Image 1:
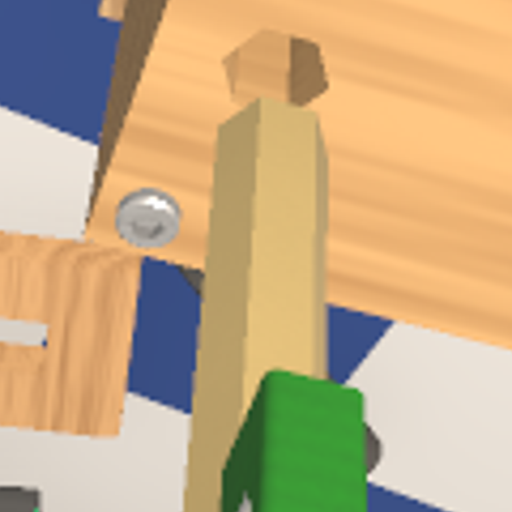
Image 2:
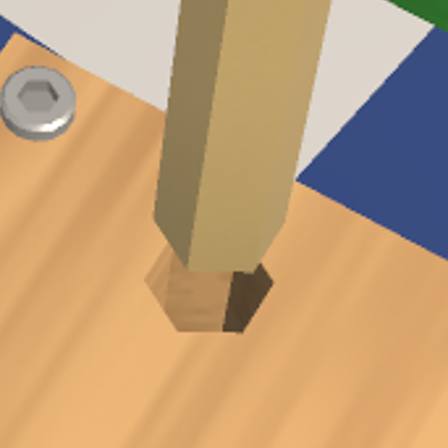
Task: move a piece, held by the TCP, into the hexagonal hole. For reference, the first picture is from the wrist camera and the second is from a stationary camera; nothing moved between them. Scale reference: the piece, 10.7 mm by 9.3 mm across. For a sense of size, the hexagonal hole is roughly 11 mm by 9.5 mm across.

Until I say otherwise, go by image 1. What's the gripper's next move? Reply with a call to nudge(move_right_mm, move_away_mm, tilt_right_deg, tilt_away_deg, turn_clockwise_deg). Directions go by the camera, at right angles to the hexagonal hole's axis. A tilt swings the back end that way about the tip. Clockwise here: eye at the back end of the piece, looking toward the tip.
nudge(-0.1, 0.0, 0, 0, 0)
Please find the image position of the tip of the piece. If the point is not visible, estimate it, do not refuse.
[273, 138]
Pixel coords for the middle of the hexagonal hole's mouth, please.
[275, 73]
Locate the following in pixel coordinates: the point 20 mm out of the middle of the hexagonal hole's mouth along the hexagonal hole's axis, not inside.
[269, 209]
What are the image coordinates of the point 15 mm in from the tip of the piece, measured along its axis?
[267, 249]
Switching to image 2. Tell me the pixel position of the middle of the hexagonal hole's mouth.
[209, 281]
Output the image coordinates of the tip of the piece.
[218, 223]
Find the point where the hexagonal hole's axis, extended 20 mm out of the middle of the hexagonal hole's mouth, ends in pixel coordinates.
[229, 160]
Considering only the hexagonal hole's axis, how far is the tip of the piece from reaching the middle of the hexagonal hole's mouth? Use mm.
10.1 mm
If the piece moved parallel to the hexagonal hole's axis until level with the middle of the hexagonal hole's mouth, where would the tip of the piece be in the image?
[208, 281]
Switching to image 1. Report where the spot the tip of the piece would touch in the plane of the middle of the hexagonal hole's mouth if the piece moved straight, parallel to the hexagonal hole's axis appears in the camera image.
[276, 74]
